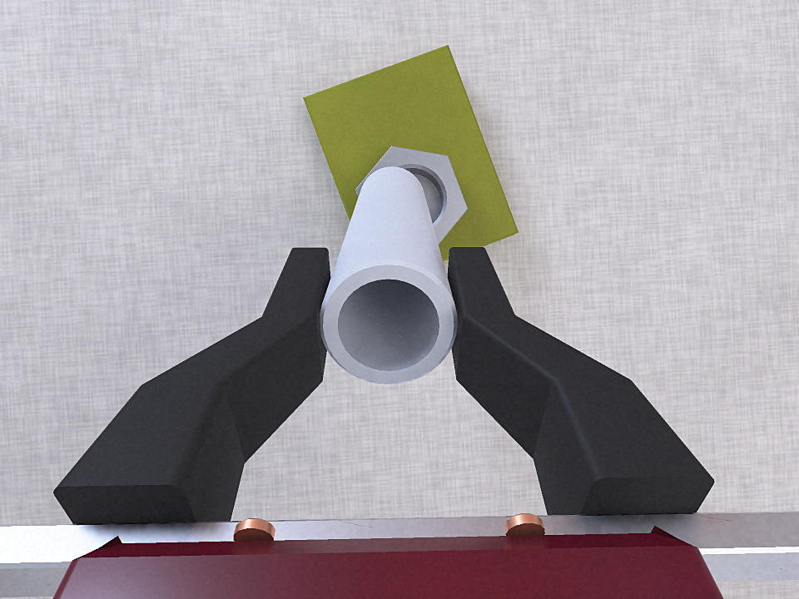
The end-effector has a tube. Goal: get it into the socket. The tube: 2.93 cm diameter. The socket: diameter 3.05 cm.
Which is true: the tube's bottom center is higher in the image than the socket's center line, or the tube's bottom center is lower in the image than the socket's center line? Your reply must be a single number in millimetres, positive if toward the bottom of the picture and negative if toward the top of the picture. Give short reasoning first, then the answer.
Bottom at (392, 199), socket at (411, 199)
Gap along the axis ≈ 11.8 mm
Pushed straight in, it lands at (392, 204)
Its miss has a component of 5.2 px toward the bottom of the picture
Scale that way ≈ 2.11 px/mm
Offset = 5.2 / 2.11 = 2.5 mm
So: 2.5
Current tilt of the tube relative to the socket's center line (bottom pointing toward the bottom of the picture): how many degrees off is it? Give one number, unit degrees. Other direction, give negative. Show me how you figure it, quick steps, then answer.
Bottom at (392, 199)
50 mm back along its center line: (391, 227)
If it were straight, that would be at (393, 173)
The difference has a component of 52.5 px toward the bottom of the picture
At about 2.8 px/mm, that's 52.5 / 2.8 = 18.8 mm
Its rear end leans asin(18.8 / 50) = 22° that way, so its bottom points toward the top of the picture
So: -22
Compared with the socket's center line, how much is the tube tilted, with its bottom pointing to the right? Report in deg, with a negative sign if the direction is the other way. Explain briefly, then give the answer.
Bottom at (392, 199)
50 mm back along its center line: (391, 227)
If it were straight, that would be at (393, 173)
The difference has a component of 1.6 px to the left
At about 2.81 px/mm, that's 1.6 / 2.81 = 0.6 mm
Its rear end leans asin(0.6 / 50) = 1° that way, so its bottom points to the right
So: 1
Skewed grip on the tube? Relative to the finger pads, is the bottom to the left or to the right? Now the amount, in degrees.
Right, 1°
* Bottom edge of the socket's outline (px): (411, 231)
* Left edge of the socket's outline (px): (379, 198)
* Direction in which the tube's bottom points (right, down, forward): [-0.02, -0.37, 0.93]
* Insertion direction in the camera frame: [-0.03, 0.00, 1.00]
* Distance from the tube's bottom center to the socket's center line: 9.7 mm
